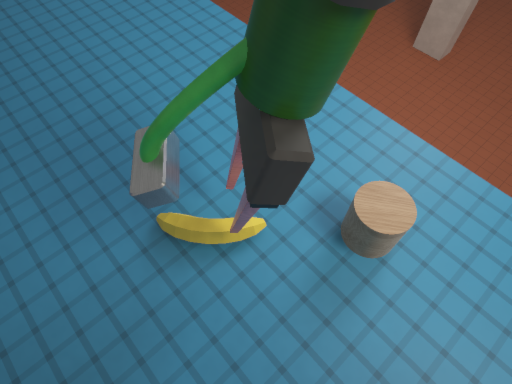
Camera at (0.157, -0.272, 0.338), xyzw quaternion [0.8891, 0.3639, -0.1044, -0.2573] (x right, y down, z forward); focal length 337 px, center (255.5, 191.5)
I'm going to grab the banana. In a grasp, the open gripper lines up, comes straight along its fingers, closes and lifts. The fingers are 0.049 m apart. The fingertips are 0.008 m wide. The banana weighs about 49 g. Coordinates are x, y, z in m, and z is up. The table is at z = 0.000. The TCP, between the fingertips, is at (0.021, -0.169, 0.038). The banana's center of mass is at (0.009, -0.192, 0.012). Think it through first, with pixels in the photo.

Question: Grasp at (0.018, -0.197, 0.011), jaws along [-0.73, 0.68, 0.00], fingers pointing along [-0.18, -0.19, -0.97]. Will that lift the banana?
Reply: Open fingertips: (211, 216) and (210, 258)
Their height above the table: 0.011 m
Way in: clear.
The fingers overlap it by 0.016 m from their tips.
Width at the pads: 0.029 m
Once gripped, the pads press on it head-on.
Weight: about 49 g
Center of mass: (209, 227)
The pads can hold that.
Answer: Yes
